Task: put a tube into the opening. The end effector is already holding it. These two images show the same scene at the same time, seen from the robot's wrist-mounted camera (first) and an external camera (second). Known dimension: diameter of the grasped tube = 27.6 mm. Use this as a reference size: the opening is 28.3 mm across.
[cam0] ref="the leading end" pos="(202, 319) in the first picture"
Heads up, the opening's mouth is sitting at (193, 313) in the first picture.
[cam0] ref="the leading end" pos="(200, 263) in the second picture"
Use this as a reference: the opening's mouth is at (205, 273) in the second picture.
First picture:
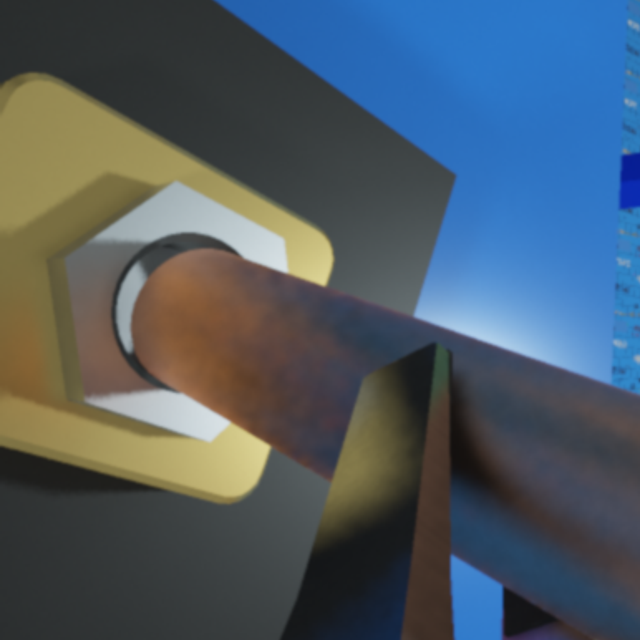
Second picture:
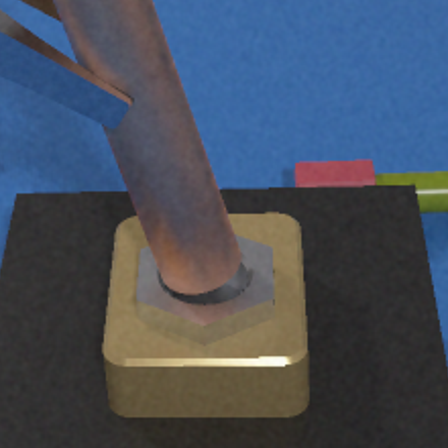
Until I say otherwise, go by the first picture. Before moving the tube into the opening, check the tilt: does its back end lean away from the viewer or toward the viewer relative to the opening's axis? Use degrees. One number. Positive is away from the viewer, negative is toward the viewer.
-1
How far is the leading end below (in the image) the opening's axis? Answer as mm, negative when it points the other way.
1
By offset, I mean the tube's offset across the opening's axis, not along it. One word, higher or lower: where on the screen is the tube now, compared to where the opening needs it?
lower
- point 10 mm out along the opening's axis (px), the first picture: (219, 312)
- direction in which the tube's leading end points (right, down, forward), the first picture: [-0.72, -0.21, 0.66]
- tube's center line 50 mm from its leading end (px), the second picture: (158, 149)
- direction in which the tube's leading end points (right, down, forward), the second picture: [0.31, 0.81, 0.49]
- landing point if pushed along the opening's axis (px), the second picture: (201, 273)
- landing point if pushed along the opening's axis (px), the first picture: (191, 319)
